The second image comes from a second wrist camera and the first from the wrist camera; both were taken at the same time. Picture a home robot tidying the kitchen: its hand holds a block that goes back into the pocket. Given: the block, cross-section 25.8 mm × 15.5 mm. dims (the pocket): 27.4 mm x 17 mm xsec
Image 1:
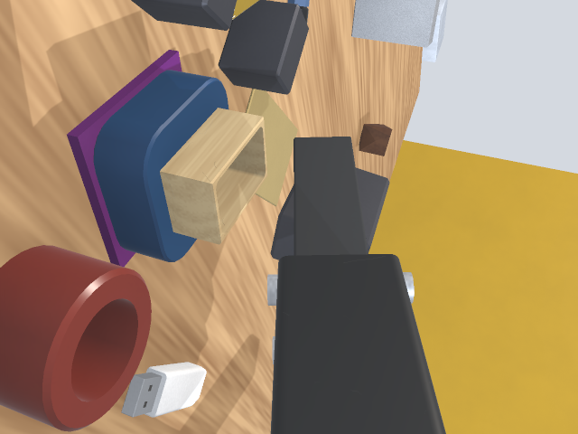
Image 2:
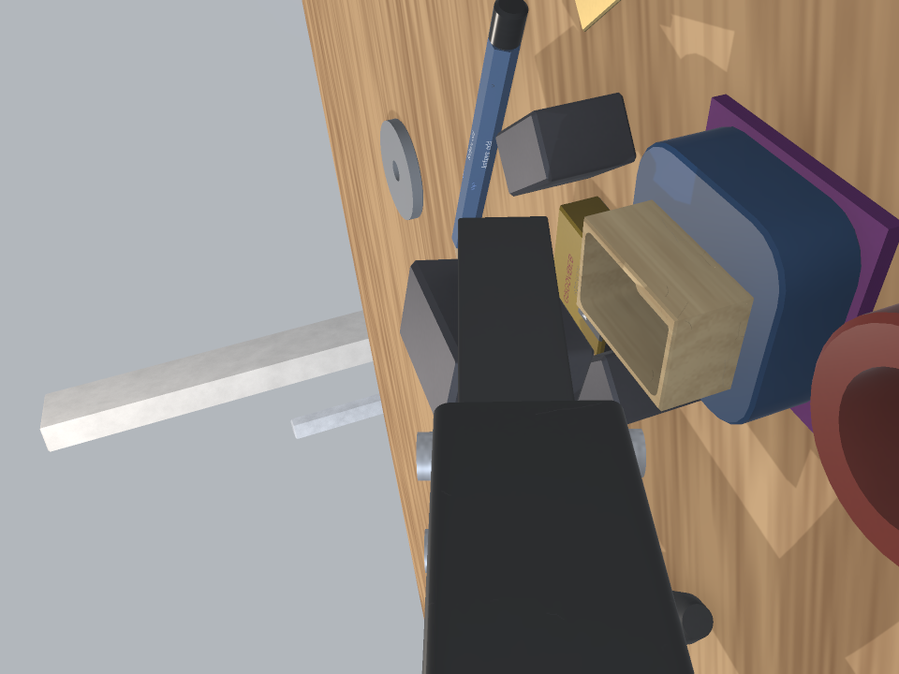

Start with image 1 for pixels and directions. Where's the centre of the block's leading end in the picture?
(289, 203)
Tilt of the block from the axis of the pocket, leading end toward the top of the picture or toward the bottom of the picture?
Up
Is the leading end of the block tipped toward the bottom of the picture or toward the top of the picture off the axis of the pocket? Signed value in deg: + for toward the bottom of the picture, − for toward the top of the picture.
-6
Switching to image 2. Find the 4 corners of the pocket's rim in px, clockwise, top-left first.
(586, 228), (670, 322), (655, 400), (579, 303)
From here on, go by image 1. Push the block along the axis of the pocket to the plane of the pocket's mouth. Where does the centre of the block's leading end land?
(238, 190)
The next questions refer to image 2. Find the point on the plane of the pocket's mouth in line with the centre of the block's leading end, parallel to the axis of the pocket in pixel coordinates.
(629, 314)
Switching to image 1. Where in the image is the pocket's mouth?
(243, 179)
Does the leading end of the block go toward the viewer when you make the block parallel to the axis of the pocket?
No
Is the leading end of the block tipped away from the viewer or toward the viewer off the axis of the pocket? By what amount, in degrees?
11° toward
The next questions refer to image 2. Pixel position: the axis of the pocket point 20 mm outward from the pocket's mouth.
(512, 342)
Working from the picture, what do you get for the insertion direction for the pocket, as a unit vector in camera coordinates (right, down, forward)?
[0.93, -0.26, 0.25]
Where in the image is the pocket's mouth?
(620, 312)
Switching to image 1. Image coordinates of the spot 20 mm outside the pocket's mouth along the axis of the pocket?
(315, 196)
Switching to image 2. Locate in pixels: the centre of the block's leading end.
(553, 336)
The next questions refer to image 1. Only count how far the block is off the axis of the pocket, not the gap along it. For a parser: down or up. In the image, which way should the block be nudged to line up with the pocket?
up
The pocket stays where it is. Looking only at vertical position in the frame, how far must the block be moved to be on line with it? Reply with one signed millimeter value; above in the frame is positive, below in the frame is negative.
+3.2 mm
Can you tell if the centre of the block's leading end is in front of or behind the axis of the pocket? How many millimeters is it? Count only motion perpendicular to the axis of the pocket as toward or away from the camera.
1.0 mm in front
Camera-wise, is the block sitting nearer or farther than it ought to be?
nearer
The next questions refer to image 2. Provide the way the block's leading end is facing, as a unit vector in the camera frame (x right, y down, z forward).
[0.94, -0.07, 0.33]
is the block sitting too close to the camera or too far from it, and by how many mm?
too close to the camera, 3.2 mm
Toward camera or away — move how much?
3.2 mm away from the camera.
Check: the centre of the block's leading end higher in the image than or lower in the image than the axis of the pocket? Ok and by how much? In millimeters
0.9 mm lower
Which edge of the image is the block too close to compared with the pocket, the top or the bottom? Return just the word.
bottom
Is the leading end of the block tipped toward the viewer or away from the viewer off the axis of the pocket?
Away
